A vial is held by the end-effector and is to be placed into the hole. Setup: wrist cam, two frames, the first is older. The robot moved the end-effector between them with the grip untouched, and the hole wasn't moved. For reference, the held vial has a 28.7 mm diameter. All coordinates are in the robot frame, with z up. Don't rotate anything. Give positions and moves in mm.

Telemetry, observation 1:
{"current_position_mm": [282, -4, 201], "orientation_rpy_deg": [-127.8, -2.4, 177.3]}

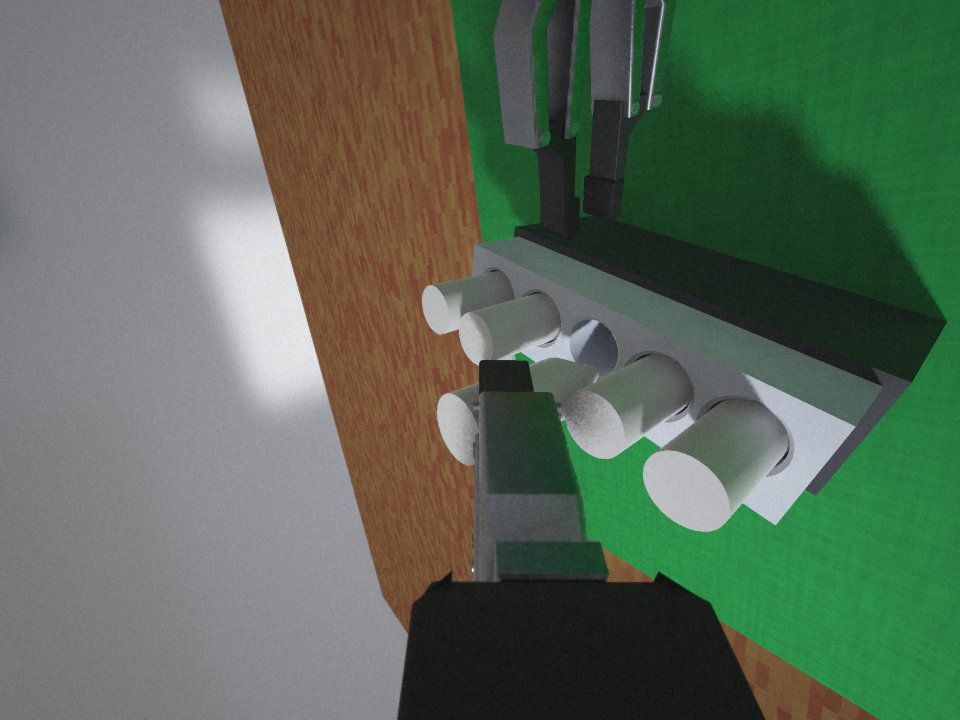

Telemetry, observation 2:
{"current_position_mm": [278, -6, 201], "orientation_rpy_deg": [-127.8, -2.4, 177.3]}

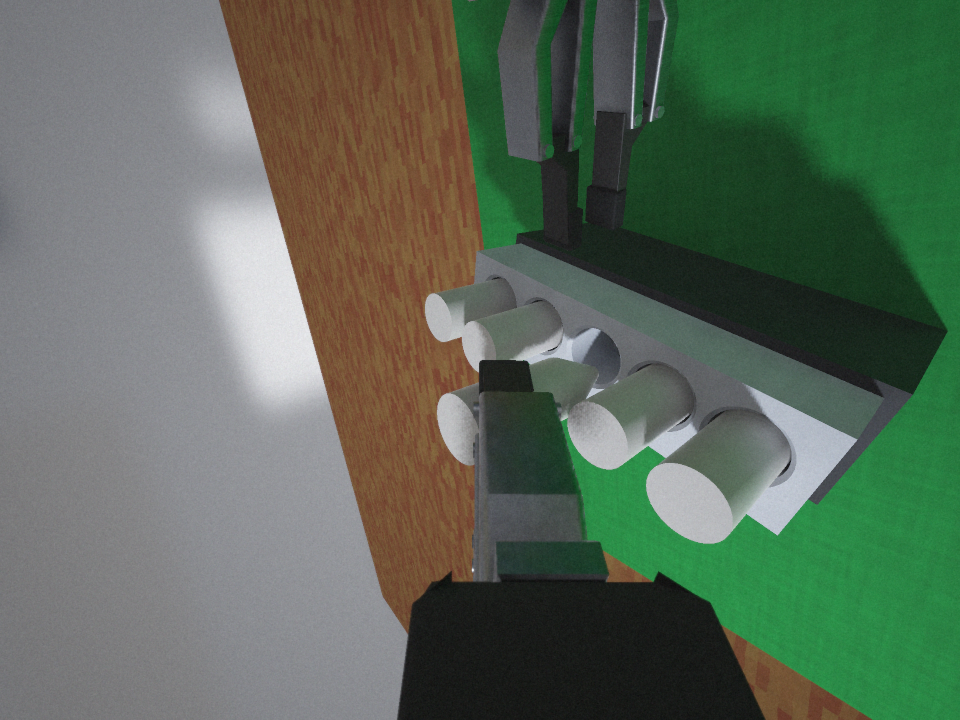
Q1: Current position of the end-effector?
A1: [278, -6, 201]

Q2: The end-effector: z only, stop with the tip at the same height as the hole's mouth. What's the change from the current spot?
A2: [0, 0, -8]

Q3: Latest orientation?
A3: [-127.8, -2.4, 177.3]

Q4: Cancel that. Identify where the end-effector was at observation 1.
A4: [282, -4, 201]
